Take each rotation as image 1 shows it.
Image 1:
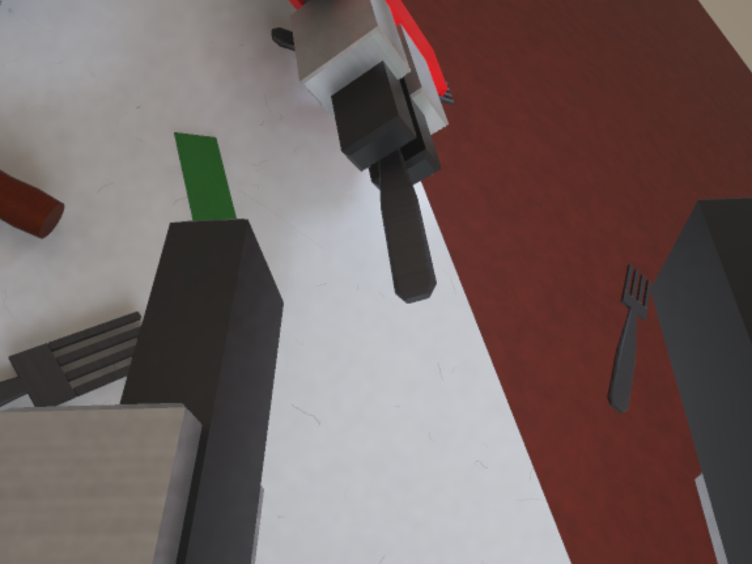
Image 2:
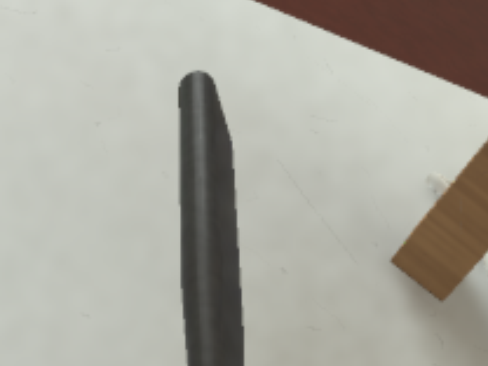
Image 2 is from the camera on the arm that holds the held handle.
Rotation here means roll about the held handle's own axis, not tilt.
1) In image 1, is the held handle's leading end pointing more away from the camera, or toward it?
toward
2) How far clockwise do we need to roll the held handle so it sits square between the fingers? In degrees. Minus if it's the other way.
-16.9
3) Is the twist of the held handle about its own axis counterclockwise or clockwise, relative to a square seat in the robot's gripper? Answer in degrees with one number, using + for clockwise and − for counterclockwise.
16.9
